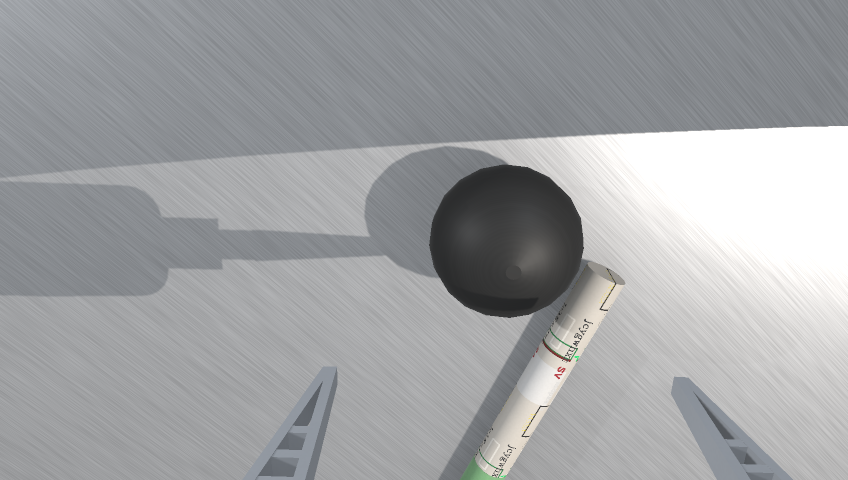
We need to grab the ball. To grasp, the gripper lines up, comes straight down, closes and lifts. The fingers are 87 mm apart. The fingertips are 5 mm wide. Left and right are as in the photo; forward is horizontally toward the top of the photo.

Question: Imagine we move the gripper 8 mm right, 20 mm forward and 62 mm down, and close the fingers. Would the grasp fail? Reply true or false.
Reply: false
